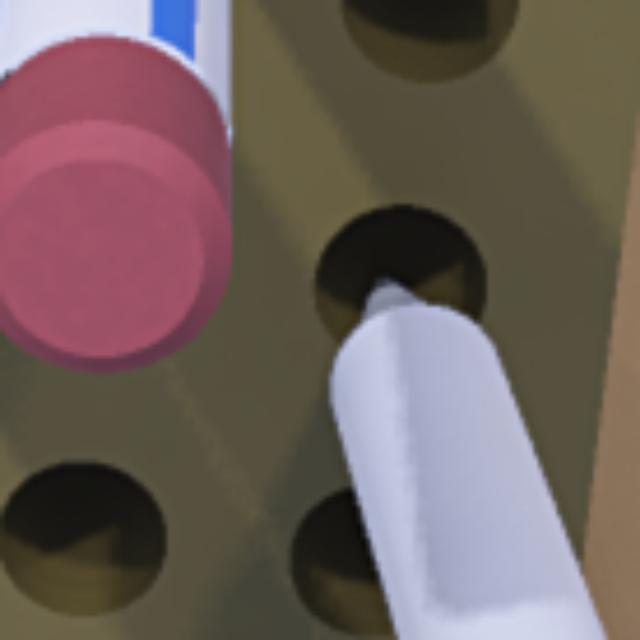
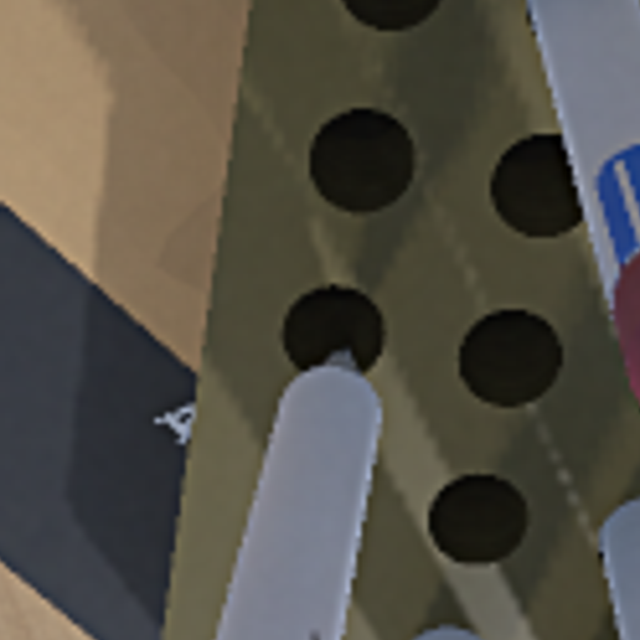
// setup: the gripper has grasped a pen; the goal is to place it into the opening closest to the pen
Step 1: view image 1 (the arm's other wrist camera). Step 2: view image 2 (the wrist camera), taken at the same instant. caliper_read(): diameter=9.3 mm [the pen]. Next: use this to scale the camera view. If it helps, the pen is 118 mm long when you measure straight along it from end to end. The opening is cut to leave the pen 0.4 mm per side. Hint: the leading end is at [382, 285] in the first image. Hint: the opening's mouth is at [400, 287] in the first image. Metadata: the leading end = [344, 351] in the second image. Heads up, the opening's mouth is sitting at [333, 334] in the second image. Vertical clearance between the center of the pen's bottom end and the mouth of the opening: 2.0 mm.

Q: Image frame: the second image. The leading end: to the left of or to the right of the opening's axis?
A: Right
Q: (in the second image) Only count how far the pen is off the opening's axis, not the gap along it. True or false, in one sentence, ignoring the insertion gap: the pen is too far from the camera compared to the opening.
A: True, it is too far from the camera.
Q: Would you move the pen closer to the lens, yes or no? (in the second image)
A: Yes
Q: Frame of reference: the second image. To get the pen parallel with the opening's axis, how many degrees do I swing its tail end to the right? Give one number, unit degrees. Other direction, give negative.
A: 5
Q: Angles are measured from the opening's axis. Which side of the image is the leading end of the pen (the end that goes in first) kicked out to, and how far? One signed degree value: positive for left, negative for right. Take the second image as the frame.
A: -5°
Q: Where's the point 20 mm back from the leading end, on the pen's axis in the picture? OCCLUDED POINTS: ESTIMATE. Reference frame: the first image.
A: [425, 413]
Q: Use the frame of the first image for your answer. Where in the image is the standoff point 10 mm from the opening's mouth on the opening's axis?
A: [407, 351]
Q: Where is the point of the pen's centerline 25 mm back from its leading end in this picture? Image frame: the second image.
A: [321, 452]
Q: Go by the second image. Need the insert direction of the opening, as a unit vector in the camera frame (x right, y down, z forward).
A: [0.08, -0.48, 0.87]
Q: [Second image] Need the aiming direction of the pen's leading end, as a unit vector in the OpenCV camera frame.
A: [0.16, -0.48, 0.86]
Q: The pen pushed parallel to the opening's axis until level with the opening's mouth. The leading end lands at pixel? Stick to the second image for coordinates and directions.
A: [344, 344]
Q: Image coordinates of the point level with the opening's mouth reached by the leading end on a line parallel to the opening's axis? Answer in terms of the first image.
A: [381, 272]
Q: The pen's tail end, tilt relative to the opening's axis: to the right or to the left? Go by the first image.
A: Right
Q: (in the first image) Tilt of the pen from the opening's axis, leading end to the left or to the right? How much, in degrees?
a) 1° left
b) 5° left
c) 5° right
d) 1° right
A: b
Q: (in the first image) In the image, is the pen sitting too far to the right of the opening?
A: No
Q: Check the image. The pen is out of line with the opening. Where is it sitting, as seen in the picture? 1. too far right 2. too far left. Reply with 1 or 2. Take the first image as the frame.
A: 2
